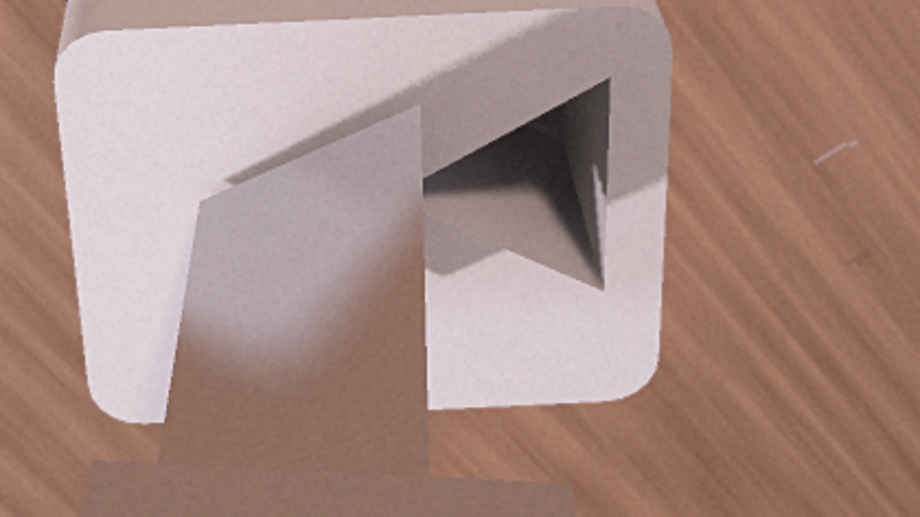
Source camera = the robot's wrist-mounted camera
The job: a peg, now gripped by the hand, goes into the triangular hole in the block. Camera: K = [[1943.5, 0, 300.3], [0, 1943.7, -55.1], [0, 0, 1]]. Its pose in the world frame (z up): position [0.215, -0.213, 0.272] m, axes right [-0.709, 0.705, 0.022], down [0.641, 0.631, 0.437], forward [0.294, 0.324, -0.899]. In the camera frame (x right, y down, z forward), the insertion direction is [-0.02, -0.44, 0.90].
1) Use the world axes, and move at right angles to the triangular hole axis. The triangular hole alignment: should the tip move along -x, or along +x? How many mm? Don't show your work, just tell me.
-x, 12.9 mm
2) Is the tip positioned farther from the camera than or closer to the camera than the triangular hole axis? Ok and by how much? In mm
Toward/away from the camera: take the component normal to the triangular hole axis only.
closer, 3.1 mm
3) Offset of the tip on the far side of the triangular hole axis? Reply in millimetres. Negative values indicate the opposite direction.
-3.1
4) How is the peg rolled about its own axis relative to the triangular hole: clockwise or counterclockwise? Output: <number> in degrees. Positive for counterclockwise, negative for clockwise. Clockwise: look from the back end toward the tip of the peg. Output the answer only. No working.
-4
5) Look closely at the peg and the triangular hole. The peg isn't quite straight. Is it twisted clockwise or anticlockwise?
clockwise
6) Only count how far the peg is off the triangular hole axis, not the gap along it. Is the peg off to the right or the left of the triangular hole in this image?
The left
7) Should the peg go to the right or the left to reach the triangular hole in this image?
The right
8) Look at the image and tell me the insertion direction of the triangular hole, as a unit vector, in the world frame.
[0.00, 0.00, -1.00]
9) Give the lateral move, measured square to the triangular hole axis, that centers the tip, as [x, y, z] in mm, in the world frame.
[-12.9, 13.1, 0.0]
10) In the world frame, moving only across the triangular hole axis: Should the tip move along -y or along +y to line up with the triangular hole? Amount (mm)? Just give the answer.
+y, 13.1 mm
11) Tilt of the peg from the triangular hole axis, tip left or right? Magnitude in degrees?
right, 4°
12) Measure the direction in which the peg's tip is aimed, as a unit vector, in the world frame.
[-0.05, 0.05, -1.00]
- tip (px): (342, 207)
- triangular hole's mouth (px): (533, 190)
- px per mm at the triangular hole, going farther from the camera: 8.8
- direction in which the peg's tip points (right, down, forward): [0.04, -0.44, 0.90]
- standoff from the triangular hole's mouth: 2.7 mm
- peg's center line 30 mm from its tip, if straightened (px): (357, 416)
